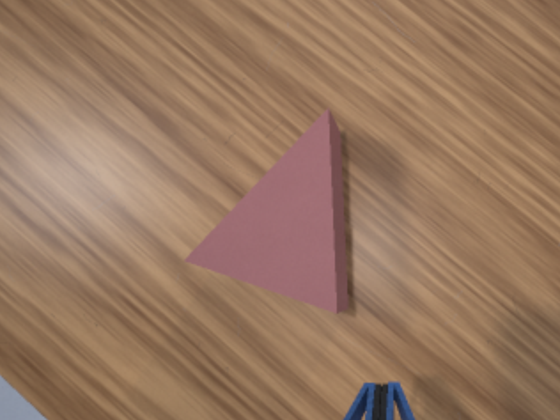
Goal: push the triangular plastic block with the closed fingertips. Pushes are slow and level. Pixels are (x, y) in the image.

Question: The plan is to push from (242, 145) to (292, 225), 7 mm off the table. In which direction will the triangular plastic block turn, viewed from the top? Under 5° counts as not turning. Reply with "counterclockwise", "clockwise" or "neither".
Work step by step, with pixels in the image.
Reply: In the image, it goes mostly down.
The center of mass is at (293, 229). Projected to the push's height, it's at (299, 231).
The push's line passes through the center of mass.
Pushing down, through the center of mass, slides it with almost no turn.
Answer: neither
